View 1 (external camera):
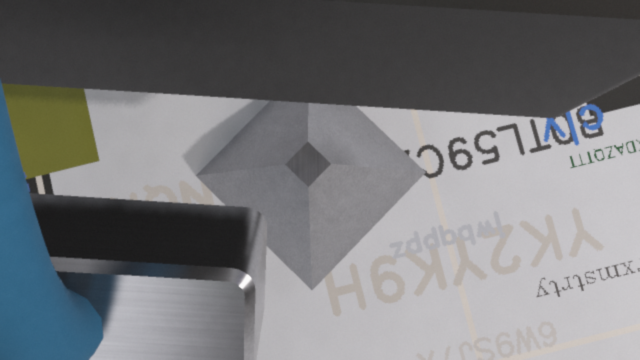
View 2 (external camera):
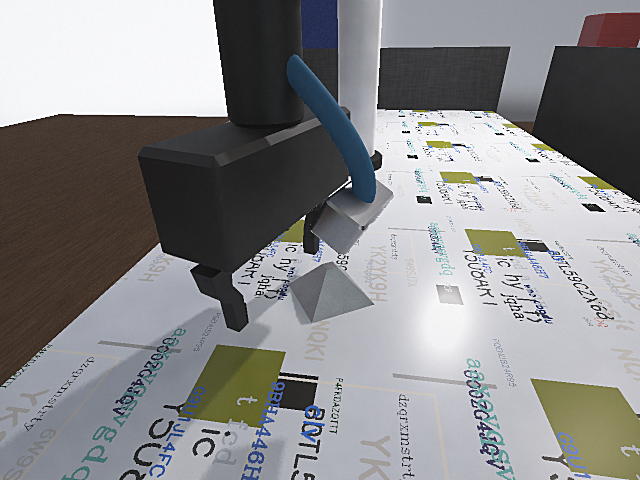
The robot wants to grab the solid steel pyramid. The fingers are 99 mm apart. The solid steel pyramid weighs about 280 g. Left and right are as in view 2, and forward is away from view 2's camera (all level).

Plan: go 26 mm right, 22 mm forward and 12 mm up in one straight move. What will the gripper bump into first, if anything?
Nothing
